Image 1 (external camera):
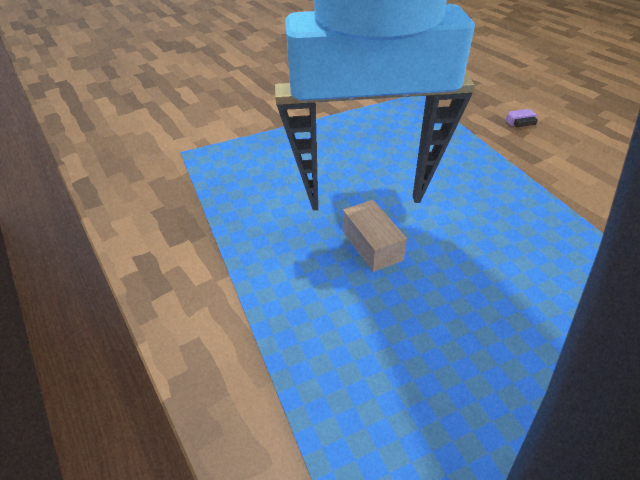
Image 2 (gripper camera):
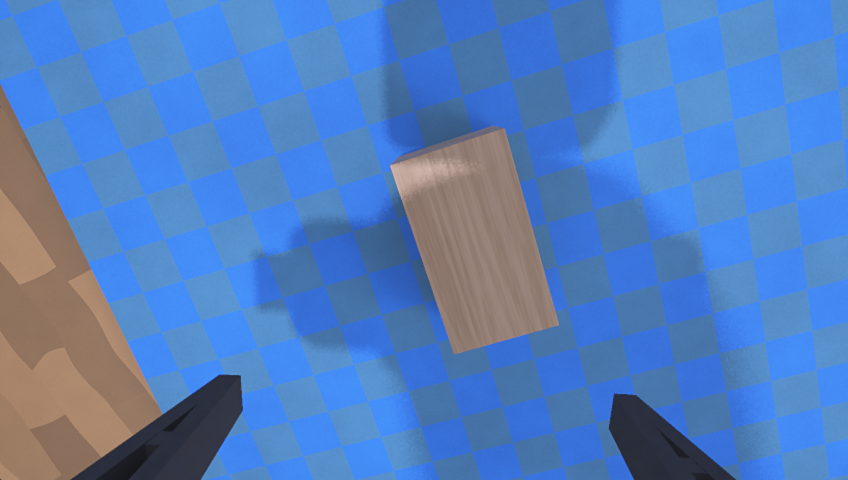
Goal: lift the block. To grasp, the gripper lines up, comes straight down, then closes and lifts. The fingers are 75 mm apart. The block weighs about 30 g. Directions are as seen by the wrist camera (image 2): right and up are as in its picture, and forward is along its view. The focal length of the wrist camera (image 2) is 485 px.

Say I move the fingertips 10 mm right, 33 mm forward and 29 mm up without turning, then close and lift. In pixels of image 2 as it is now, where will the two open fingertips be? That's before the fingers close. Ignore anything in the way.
[325, 249] and [602, 261]

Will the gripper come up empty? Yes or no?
Yes
